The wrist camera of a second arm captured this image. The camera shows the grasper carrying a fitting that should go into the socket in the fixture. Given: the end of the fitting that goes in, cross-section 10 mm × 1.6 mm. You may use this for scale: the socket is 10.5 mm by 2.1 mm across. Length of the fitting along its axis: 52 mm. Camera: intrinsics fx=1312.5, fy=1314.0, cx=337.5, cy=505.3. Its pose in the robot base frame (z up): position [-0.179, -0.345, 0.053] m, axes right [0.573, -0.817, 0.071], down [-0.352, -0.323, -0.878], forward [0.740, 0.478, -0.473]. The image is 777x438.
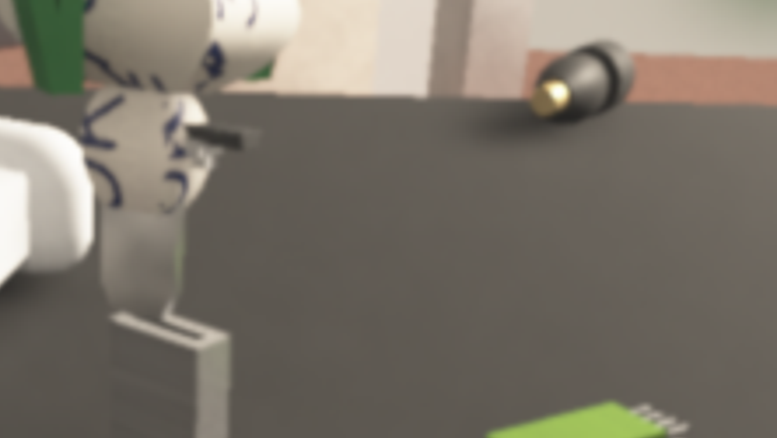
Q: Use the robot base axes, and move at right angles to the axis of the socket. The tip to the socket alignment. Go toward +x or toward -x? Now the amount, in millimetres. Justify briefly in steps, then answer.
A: Move to the right ≈ 3.5 mm, along [0.67, -0.74, 0.00]
Move away from the viewer ≈ 4.2 mm, along [0.74, 0.67, 0.00]
x: 3.5 × 0.67 + 4.2 × 0.74 = 5.5 mm
Final answer: +x, 5.5 mm

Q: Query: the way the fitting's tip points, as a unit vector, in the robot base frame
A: [-0.10, -0.05, -0.99]

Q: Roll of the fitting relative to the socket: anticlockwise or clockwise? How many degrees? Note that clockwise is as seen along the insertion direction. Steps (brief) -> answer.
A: Across its tip, its midline runs from (116, 311) to (163, 321)
Matched to the socket, that would run from (119, 310) to (160, 322)
So it's rolled about 9° anticlockwise
Final answer: Anticlockwise, 9°

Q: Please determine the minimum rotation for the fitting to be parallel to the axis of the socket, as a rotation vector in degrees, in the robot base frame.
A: [3, -5, 0]

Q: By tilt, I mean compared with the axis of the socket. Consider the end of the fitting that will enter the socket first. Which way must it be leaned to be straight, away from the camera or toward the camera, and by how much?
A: Away from the camera, 6°

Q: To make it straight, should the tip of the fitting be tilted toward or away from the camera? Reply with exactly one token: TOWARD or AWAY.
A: AWAY

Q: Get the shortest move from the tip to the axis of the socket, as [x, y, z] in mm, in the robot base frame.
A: [5.4, 0.2, 0.0]

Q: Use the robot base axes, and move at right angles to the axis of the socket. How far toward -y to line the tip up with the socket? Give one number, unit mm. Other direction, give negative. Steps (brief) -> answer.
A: Move to the right ≈ 3.5 mm, along [0.67, -0.74, 0.00]
Move away from the viewer ≈ 4.2 mm, along [0.74, 0.67, 0.00]
y: 3.5 × -0.74 + 4.2 × 0.67 = 0.2 mm
Final answer: -0.2

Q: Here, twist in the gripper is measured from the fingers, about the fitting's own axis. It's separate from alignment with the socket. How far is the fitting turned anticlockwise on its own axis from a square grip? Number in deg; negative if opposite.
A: 25

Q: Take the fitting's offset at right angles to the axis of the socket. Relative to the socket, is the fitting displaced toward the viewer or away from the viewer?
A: Toward the viewer

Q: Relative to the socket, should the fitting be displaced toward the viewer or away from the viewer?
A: Away from the viewer

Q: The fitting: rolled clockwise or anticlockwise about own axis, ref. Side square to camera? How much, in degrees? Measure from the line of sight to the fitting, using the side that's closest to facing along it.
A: Clockwise, 33°
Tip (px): (139, 316)
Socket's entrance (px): (169, 326)
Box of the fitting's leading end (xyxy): [114, 310, 165, 322]
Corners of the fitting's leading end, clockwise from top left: (114, 312), (119, 310), (165, 320), (160, 322)
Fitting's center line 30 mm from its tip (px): (148, 45)
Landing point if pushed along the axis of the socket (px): (139, 338)
